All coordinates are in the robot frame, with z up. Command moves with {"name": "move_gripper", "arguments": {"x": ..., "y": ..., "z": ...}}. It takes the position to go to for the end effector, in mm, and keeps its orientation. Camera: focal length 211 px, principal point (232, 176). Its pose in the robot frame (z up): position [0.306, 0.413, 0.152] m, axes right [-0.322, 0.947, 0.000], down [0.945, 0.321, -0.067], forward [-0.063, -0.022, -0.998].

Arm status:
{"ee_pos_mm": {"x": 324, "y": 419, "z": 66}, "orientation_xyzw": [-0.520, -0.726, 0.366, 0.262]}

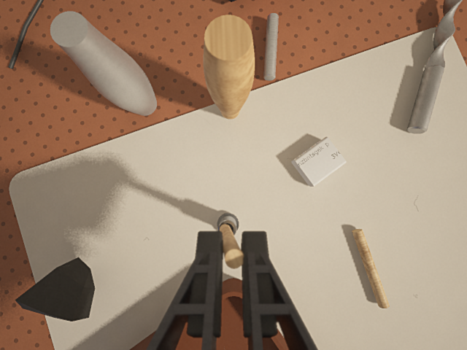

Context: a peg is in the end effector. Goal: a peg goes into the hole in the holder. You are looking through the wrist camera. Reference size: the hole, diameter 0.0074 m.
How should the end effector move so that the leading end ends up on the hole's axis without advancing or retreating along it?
{"name": "move_gripper", "arguments": {"x": 324, "y": 420, "z": 66}}
